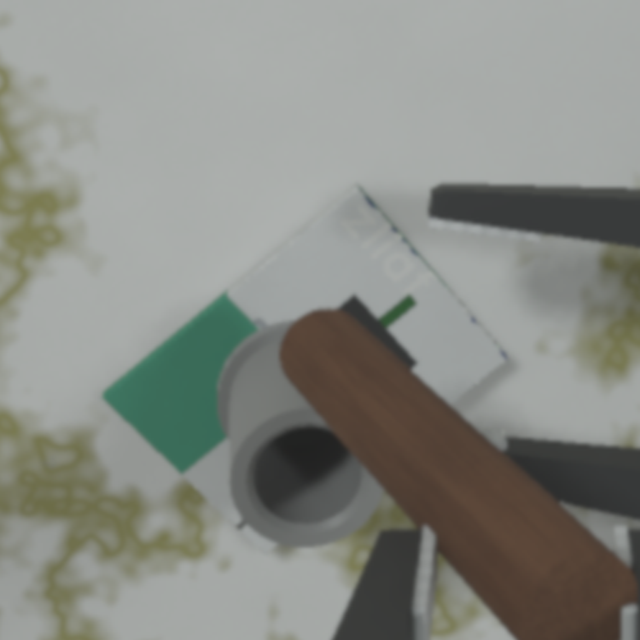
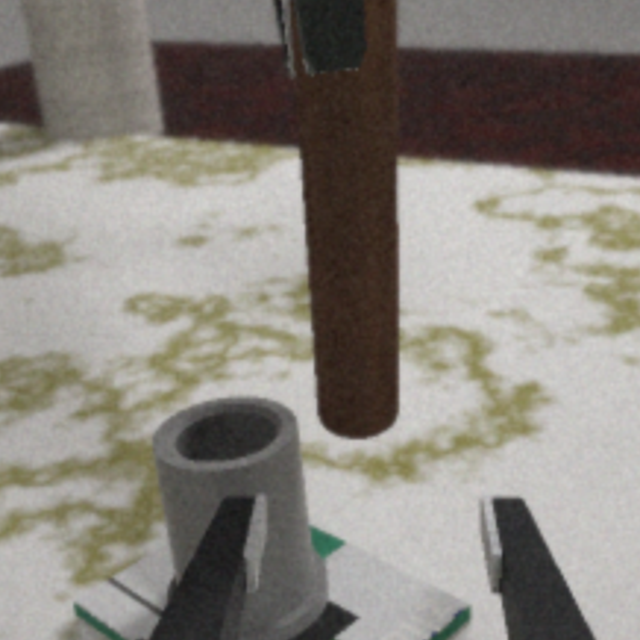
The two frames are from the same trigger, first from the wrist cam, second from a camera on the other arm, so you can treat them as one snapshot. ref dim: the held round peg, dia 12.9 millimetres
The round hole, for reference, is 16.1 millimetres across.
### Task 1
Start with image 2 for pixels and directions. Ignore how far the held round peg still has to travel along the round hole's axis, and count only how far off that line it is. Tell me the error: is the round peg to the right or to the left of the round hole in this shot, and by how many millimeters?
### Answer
To the right, 21.1 millimeters
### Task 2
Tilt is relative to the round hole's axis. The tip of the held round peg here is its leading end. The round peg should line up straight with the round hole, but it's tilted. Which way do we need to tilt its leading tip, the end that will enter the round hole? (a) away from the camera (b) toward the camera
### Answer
b
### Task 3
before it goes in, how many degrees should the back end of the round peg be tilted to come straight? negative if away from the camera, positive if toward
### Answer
-14.9°
